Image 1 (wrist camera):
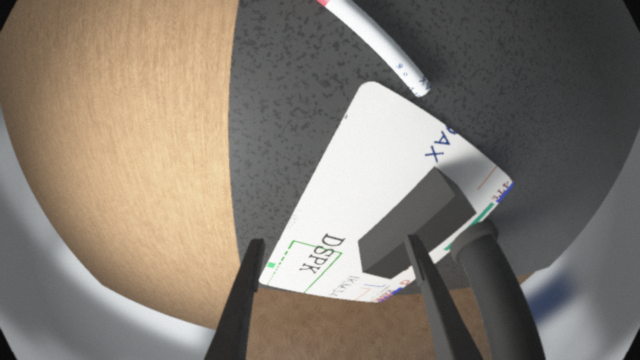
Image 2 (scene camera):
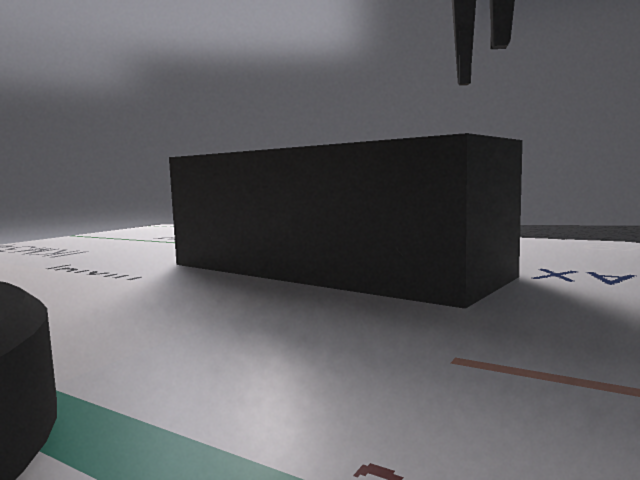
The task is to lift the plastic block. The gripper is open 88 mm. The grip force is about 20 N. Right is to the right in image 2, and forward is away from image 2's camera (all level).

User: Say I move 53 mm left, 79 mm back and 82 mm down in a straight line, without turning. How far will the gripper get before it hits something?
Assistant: About 72 mm
